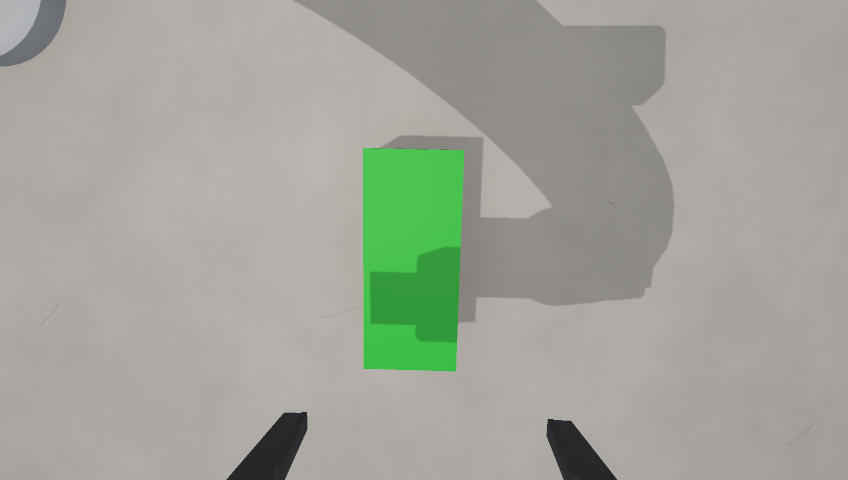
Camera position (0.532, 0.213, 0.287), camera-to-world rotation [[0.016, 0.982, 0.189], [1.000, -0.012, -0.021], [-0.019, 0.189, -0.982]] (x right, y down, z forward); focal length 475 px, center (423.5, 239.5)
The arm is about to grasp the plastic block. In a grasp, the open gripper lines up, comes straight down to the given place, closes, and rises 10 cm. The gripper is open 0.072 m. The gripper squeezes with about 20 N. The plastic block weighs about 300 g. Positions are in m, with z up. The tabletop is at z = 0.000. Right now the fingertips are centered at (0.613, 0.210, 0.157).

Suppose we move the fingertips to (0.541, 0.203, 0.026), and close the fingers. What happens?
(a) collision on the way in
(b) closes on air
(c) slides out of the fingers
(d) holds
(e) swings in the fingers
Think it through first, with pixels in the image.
Open fingertips: (349, 163) and (481, 166)
Their height above the table: 0.026 m
Way in: clear.
The fingers overlap it by 0.040 m from their tips.
Width at the pads: 0.045 m
Once gripped, the pads press on it head-on.
Weight: about 300 g
Center of mass: (414, 250), 0.046 m horizontally from the middle of where it's gripped
The pads can hold that.
Answer: d

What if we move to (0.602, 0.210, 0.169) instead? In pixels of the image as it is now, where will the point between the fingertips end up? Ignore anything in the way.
(425, 410)

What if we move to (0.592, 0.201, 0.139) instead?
(400, 334)

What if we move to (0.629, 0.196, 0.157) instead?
(381, 469)

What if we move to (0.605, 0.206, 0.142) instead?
(415, 373)
